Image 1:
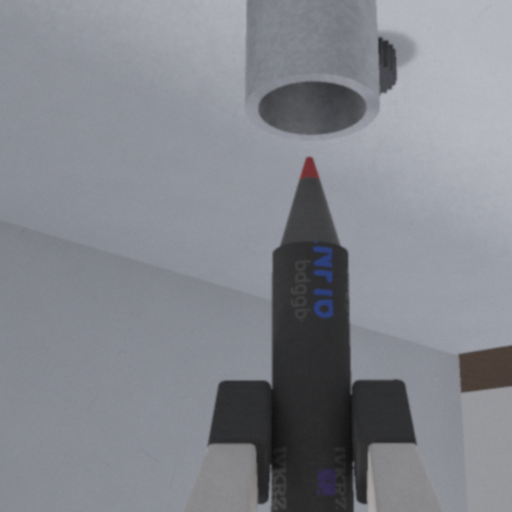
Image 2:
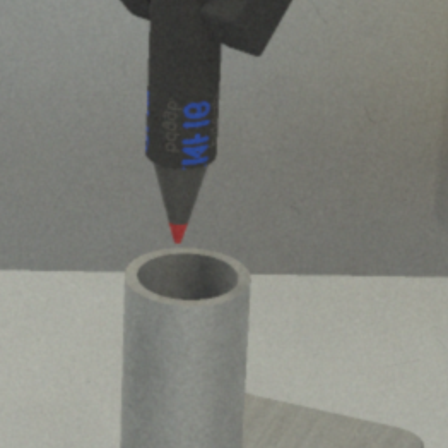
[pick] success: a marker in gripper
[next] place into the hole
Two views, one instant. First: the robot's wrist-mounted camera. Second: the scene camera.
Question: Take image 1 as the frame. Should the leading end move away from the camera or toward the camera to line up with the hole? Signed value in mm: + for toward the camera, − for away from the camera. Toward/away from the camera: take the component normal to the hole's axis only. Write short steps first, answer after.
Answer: Image 1: leading end at (309, 158), hole at (312, 109)
Image 2: leading end at (177, 242), hole at (187, 276)
Let g be the gap along the axis, d the offset away from image 1's camera, and s the offset to the right in image 1
s ≈ -0.7 mm
In image 1 it looks 9.7 mm out along the axis: 0.88 g + 0.48 d = 9.7
In image 2 it looks 7.3 mm out along the axis: 0.89 g - 0.36 d - 0.28 s = 7.3
Solving: g = 9.3 mm, d = 3.2 mm
So: +3.2
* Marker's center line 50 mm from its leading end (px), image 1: (311, 399)
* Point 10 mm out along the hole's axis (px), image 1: (312, 154)
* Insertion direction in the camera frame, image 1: [0.00, -0.96, 0.28]
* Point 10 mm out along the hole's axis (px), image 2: (189, 235)
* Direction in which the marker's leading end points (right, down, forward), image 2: [-0.05, 0.89, 0.46]
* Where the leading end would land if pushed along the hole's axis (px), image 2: (176, 280)
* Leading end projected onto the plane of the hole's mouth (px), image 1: (309, 117)
